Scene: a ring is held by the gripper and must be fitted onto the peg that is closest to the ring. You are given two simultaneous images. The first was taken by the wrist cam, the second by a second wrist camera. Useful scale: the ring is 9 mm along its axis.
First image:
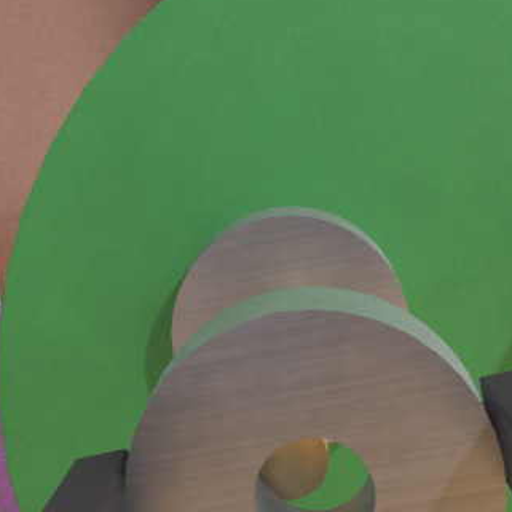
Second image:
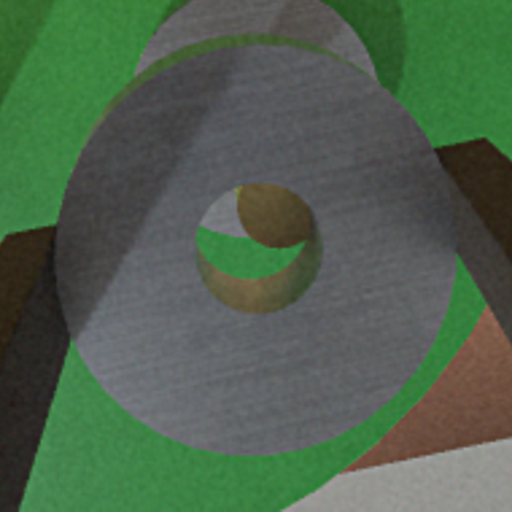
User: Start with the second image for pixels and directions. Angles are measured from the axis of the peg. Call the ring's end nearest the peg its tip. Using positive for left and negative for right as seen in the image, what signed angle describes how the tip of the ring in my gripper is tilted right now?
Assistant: 2°
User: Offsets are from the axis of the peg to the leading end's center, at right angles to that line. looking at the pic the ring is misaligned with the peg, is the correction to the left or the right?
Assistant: to the right
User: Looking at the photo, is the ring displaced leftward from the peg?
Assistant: Yes
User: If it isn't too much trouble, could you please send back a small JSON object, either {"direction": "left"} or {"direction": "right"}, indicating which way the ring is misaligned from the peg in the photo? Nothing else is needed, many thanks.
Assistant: {"direction": "left"}
